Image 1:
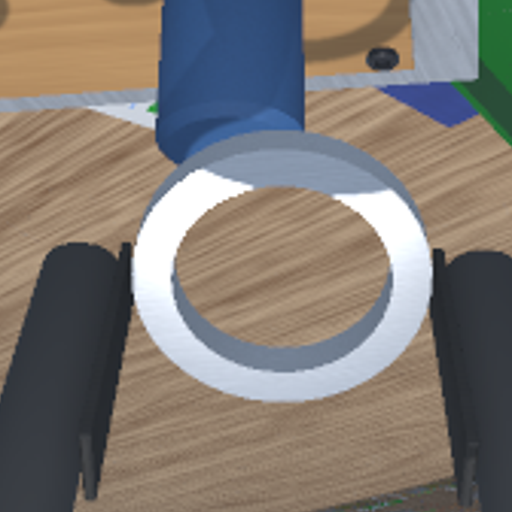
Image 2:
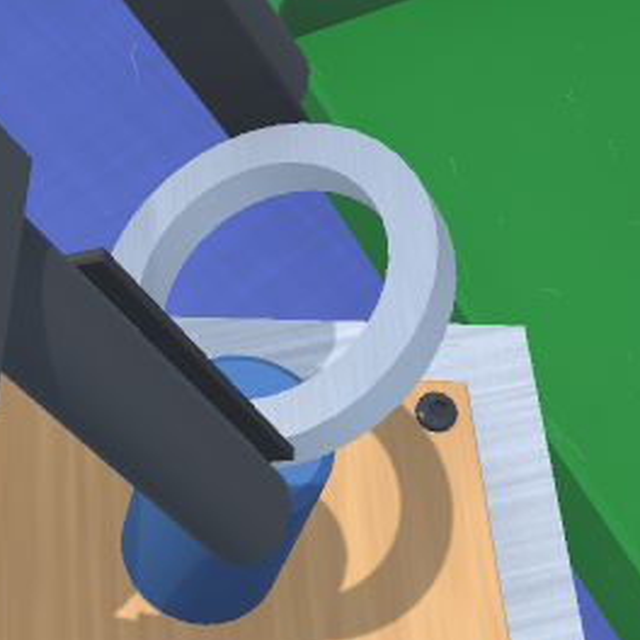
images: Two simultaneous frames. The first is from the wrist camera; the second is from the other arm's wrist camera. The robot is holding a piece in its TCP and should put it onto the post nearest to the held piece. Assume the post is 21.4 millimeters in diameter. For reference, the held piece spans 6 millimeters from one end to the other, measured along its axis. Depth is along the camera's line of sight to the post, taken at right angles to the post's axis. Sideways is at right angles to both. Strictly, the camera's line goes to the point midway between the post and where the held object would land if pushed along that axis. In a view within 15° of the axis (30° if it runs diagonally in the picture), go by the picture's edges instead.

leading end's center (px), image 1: (282, 259)
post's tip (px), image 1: (230, 149)
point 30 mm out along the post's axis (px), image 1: (227, 346)
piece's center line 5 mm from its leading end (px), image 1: (281, 279)
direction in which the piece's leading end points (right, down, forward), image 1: [0.00, -0.41, 0.91]
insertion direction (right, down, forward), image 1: [-0.01, -0.85, 0.52]
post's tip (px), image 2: (246, 430)
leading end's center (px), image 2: (280, 304)
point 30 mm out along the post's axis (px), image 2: (298, 302)
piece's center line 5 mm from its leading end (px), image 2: (262, 282)
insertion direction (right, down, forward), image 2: [-0.06, 0.55, 0.83]
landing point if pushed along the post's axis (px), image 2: (253, 375)
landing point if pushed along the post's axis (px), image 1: (281, 151)
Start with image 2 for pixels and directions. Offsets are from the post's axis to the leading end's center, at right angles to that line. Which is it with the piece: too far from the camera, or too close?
Too far from the camera, 7 mm.
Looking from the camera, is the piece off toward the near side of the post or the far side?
Far side
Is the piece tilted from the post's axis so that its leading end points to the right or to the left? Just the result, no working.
right
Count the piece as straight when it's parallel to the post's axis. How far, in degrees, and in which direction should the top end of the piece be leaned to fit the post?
32° to the right
